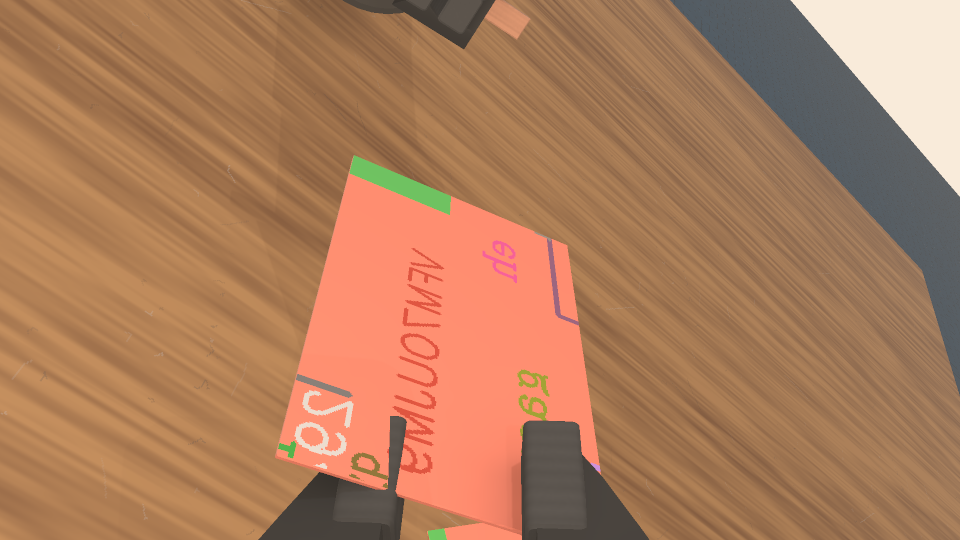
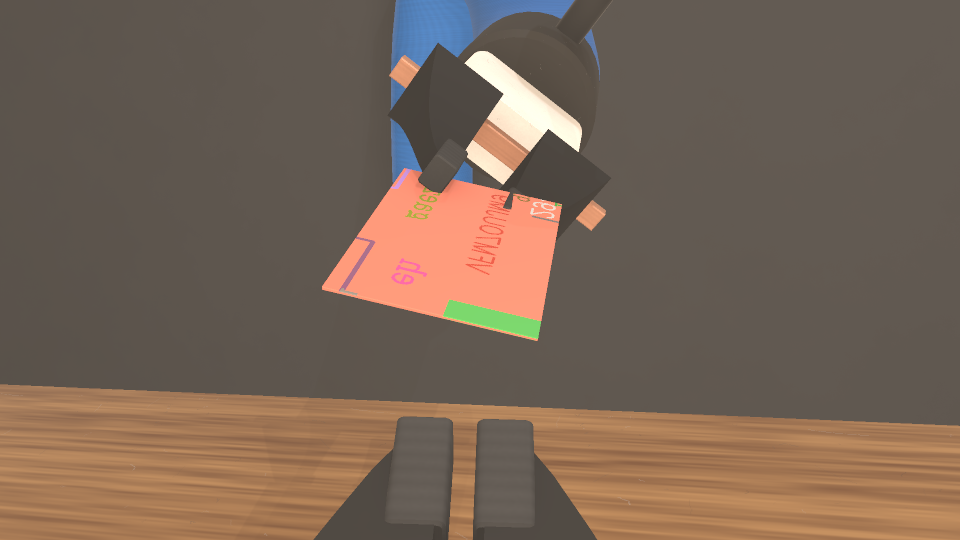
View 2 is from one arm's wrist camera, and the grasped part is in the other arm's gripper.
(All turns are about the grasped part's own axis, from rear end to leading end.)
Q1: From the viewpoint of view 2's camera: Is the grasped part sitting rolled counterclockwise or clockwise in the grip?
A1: counterclockwise
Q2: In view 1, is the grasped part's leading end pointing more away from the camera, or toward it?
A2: away
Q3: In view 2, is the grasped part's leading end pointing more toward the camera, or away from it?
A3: toward
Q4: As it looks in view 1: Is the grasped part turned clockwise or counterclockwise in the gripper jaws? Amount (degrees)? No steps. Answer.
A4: 26° clockwise
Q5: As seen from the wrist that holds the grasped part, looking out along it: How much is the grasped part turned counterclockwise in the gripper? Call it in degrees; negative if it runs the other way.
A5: -26
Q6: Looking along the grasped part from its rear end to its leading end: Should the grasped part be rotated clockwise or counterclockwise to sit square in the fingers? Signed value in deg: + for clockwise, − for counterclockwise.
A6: -26
